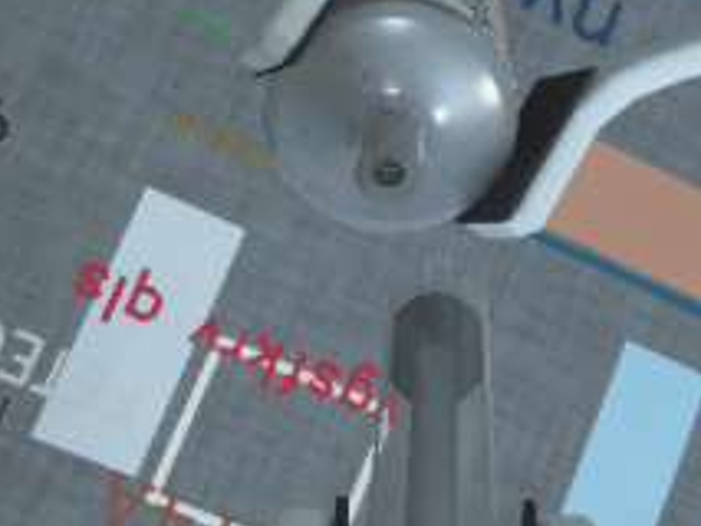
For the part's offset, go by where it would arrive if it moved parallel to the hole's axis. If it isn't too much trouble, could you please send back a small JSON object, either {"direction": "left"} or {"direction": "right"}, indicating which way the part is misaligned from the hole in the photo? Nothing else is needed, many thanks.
{"direction": "right"}
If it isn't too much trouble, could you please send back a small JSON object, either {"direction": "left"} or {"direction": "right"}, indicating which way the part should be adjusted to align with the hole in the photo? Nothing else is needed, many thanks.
{"direction": "left"}
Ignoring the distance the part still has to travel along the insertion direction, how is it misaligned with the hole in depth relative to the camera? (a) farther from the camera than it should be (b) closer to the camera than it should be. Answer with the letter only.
a
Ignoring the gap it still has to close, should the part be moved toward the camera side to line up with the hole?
Yes
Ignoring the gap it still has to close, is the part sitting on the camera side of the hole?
No
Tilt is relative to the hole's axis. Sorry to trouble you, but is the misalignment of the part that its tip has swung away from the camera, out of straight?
Yes
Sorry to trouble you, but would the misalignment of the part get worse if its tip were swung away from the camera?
Yes
